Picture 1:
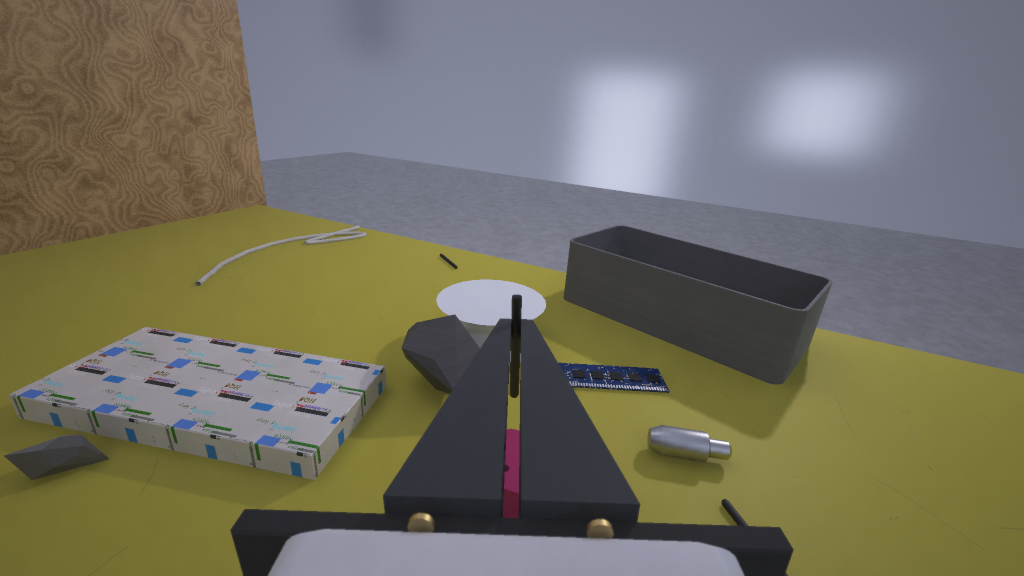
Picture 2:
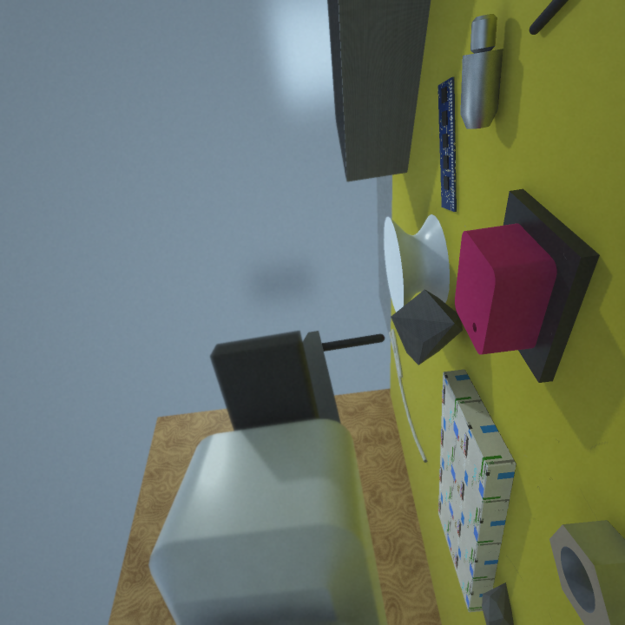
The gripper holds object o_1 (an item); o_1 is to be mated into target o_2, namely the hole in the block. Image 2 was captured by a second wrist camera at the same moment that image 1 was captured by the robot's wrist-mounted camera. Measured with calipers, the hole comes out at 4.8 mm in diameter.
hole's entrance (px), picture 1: (504, 468)
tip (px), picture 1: (514, 397)
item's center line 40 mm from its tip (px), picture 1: (516, 314)
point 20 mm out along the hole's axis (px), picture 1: (506, 434)
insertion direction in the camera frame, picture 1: [-0.06, 0.92, 0.39]
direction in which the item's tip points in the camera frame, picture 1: [-0.02, 0.93, 0.37]
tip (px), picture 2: (384, 337)
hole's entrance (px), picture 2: (474, 327)
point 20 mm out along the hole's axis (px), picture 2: (431, 333)
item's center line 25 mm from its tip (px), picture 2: (332, 345)
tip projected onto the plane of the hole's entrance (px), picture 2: (476, 325)
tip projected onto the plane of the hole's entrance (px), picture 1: (508, 471)

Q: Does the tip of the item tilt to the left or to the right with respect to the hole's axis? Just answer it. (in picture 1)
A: right

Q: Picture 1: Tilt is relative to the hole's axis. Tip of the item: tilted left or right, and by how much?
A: Right by 2°

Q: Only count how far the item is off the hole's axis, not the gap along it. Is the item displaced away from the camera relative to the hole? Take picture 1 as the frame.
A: No

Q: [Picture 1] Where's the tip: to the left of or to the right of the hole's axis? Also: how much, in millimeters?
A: right, 2.0 mm

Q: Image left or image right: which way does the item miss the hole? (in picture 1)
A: Image right

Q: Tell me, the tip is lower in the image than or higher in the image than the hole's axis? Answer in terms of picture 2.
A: higher
